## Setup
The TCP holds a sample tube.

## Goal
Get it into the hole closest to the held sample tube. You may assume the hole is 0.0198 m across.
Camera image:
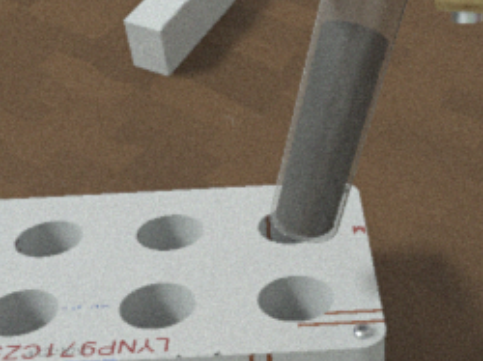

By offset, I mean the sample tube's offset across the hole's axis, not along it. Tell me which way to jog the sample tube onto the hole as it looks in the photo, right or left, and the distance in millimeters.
Left, 2.5 millimeters
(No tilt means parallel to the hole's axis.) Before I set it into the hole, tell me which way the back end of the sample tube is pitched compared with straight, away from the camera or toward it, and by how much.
Toward the camera by 2°
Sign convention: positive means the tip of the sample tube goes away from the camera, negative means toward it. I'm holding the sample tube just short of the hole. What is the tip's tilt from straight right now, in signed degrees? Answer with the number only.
2
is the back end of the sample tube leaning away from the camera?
no
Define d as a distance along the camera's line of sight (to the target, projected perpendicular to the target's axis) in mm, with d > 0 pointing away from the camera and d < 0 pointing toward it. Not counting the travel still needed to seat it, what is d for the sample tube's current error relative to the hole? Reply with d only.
-2.3
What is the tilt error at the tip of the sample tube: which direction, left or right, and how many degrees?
Left, 15°
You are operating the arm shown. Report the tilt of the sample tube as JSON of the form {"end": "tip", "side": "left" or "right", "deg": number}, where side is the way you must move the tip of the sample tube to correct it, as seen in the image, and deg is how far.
{"end": "tip", "side": "right", "deg": 15}
